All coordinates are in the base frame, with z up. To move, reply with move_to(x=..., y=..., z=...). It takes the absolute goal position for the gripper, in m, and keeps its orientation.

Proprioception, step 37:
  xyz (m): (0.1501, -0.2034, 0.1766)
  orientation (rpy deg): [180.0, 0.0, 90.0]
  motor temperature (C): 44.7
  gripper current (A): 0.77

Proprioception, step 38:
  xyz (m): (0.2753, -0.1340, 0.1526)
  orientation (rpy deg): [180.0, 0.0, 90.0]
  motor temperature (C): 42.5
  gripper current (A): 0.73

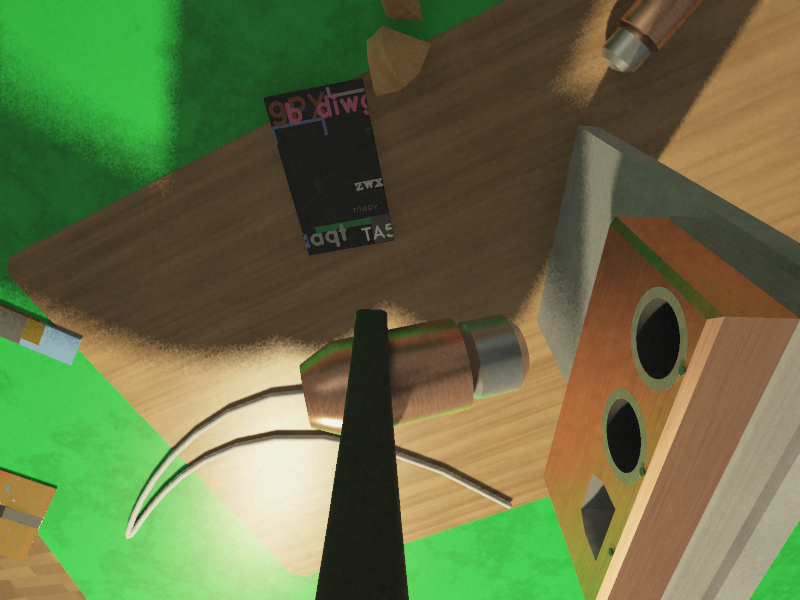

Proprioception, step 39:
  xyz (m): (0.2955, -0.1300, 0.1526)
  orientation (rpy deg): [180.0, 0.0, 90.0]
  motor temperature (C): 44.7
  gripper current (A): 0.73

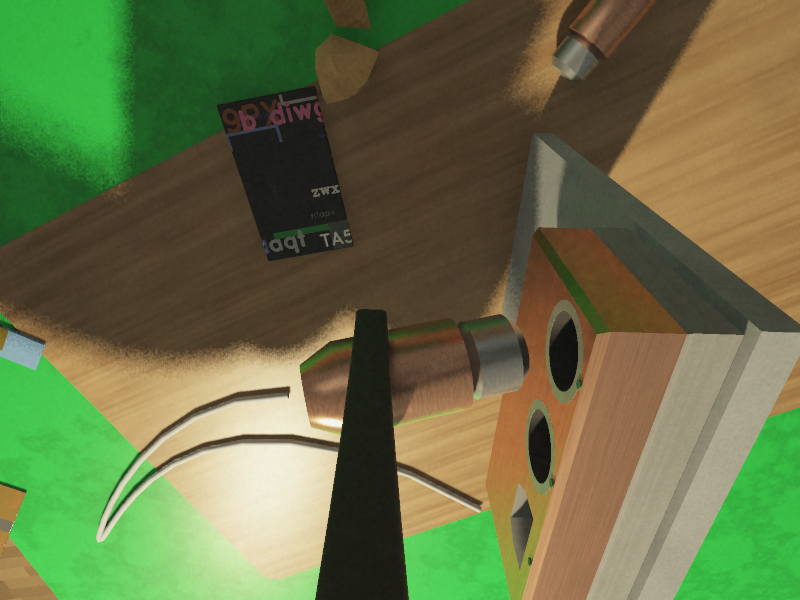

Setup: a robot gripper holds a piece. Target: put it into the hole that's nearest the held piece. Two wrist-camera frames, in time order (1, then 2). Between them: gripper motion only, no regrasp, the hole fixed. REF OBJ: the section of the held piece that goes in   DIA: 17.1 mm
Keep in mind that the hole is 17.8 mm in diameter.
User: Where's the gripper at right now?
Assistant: (0.2955, -0.1300, 0.1526)

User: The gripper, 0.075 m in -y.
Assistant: move_to(x=0.2955, y=-0.2050, z=0.1526)

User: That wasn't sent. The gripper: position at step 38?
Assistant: (0.2753, -0.1340, 0.1526)
